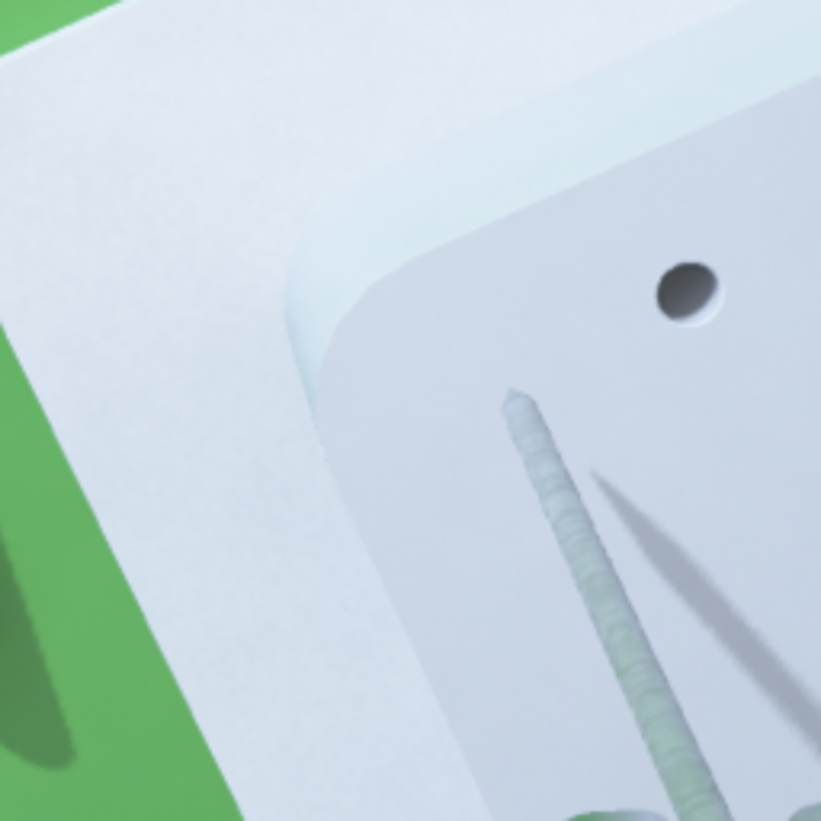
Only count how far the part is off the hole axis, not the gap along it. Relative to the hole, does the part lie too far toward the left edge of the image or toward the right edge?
It lies too far toward the left edge.
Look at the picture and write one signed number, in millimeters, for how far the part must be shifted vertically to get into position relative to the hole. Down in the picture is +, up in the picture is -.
-5 mm
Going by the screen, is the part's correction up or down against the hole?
The correction is up on the screen.
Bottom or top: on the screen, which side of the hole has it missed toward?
bottom
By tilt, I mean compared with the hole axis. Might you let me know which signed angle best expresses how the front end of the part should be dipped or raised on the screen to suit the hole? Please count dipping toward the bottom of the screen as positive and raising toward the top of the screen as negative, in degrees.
+4.4°
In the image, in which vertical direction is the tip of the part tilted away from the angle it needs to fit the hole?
Up
